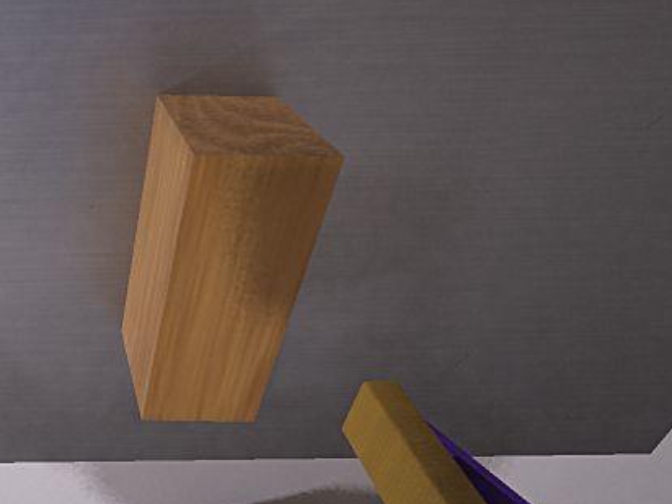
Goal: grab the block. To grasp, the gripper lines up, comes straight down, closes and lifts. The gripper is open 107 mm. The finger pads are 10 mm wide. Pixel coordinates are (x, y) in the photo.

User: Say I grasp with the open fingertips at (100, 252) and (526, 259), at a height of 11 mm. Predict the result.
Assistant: It's held firmly, and lifts cleanly.
